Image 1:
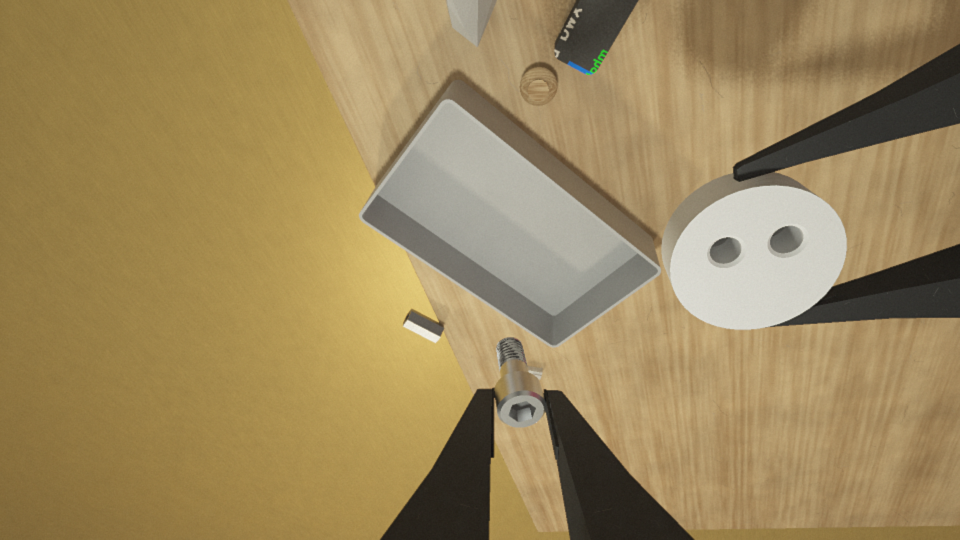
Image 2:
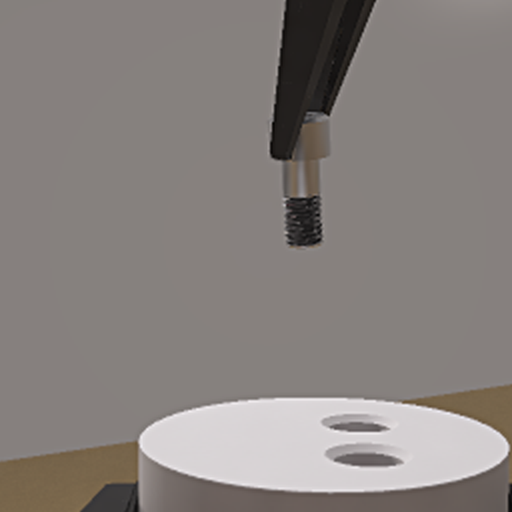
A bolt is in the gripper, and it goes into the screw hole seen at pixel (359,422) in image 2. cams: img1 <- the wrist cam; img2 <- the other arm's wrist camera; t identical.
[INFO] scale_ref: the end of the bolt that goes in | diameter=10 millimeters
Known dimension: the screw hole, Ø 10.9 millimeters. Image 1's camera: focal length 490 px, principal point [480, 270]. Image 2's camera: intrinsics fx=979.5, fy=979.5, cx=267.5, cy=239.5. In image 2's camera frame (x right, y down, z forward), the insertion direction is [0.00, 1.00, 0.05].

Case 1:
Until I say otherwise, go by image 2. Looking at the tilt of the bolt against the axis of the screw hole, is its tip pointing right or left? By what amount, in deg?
Right, 3°

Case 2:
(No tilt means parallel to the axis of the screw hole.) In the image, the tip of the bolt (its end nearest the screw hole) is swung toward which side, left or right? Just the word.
right

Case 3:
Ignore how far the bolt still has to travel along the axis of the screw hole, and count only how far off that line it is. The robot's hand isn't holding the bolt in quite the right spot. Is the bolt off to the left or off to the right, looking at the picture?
It's off to the left.

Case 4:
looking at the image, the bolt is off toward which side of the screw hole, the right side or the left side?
the left side

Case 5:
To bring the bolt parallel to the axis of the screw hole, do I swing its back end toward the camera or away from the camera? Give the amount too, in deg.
Away, 12°

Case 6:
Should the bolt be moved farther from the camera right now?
No

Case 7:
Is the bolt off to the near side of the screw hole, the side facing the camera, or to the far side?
far

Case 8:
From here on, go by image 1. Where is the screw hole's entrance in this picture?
[726, 252]

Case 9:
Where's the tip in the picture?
[509, 347]

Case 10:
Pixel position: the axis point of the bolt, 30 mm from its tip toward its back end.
[520, 405]

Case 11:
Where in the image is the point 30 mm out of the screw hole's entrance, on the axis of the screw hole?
[755, 294]

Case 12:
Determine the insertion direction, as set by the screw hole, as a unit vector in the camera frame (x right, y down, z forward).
[0.14, -0.47, 0.87]

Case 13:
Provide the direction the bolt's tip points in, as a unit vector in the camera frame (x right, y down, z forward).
[-0.07, -0.48, 0.88]

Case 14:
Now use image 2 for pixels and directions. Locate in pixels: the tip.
[304, 244]

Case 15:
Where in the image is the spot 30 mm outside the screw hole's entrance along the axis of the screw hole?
[361, 248]

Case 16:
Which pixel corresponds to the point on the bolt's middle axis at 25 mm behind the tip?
[299, 146]

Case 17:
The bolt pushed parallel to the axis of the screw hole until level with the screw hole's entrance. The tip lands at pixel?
[303, 346]

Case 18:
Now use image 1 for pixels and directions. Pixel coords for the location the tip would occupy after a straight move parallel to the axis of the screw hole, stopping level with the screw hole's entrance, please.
[514, 308]
